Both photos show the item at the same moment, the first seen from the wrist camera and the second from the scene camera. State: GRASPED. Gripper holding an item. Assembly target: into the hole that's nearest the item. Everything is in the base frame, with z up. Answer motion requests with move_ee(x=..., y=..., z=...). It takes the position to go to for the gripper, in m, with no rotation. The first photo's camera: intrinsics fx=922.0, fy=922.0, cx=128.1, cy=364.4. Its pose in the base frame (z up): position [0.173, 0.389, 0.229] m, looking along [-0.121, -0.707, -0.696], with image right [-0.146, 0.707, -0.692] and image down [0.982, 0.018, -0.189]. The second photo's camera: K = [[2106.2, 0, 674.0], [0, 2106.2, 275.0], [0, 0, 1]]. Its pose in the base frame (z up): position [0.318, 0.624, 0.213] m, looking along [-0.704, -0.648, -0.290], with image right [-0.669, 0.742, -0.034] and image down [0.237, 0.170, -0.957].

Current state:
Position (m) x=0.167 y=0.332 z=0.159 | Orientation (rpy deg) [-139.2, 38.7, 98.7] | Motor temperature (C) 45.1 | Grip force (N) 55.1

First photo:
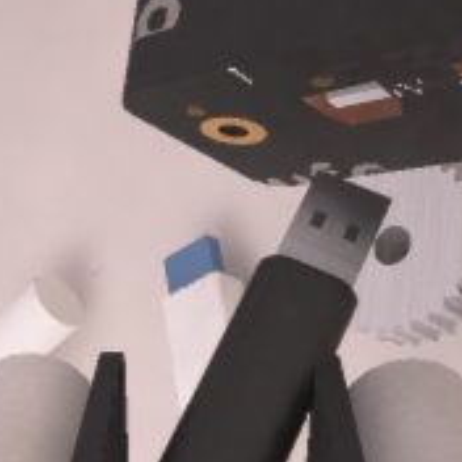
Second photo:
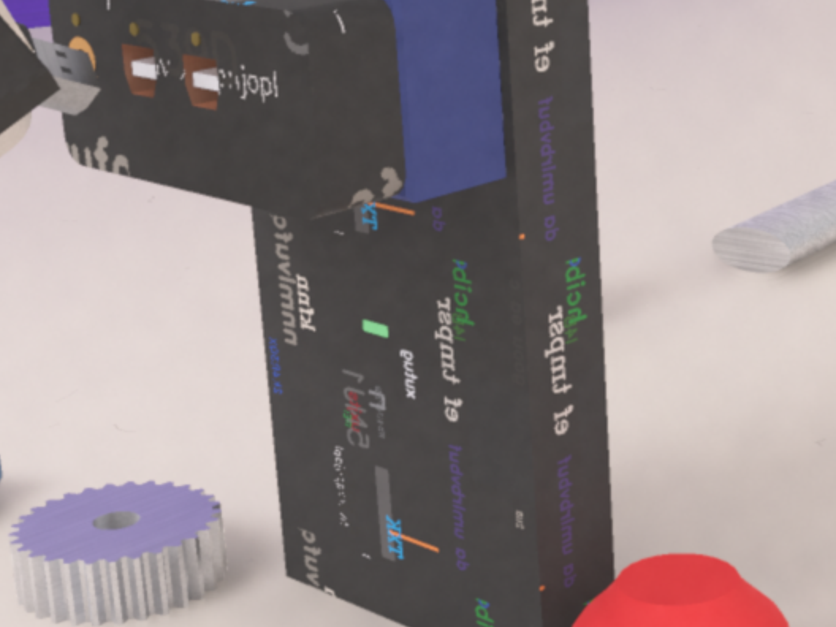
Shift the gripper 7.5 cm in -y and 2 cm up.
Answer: move_ee(x=0.167, y=0.257, z=0.179)

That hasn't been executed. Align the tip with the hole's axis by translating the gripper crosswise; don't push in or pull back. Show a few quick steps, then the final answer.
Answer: Now at x=0.167 y=0.332 z=0.159
Move by x=0.000 y=0.000 z=0.001
x: 0.167 + 0.000 = 0.167
y: 0.332 + 0.000 = 0.332
z: 0.159 + 0.001 = 0.160
Answer: move_ee(x=0.167, y=0.332, z=0.160)
